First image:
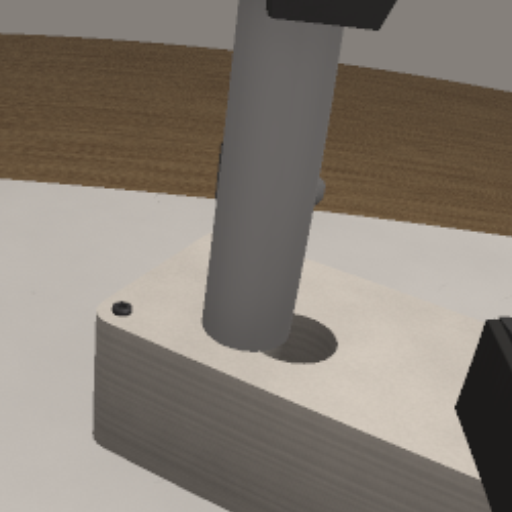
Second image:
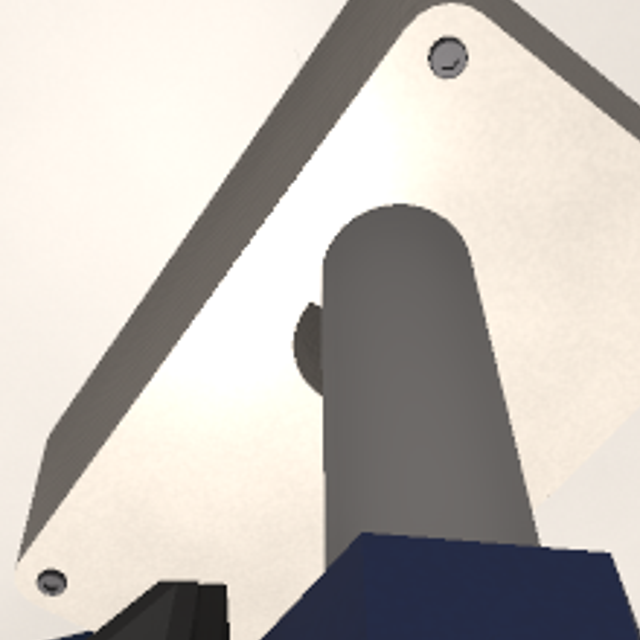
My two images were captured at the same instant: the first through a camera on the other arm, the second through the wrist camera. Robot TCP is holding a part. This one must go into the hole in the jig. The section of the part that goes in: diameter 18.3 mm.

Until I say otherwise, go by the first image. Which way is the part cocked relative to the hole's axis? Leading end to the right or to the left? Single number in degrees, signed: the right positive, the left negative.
0
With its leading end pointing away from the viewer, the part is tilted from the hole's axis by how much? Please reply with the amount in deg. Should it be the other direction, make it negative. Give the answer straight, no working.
2
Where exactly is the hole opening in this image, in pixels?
(292, 337)
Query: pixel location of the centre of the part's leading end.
(245, 325)
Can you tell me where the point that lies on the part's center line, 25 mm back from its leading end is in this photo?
(263, 216)
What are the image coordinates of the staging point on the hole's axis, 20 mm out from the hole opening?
(308, 249)
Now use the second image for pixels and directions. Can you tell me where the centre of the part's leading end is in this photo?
(396, 276)
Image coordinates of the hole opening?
(368, 344)
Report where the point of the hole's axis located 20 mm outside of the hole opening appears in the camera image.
(381, 430)
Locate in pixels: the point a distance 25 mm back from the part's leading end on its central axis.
(409, 382)
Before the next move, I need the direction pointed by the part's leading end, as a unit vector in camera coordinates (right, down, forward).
[0.00, -0.62, 0.78]
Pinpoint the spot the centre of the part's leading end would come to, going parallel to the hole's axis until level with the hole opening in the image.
(396, 274)
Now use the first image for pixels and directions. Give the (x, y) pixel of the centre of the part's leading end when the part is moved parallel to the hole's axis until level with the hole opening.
(245, 327)
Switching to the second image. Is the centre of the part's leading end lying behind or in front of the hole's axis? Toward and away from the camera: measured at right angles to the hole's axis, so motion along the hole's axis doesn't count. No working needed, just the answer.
in front
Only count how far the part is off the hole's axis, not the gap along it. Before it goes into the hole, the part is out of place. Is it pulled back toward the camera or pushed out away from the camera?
Pulled back
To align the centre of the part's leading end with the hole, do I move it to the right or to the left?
left
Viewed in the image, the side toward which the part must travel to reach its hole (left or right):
Left
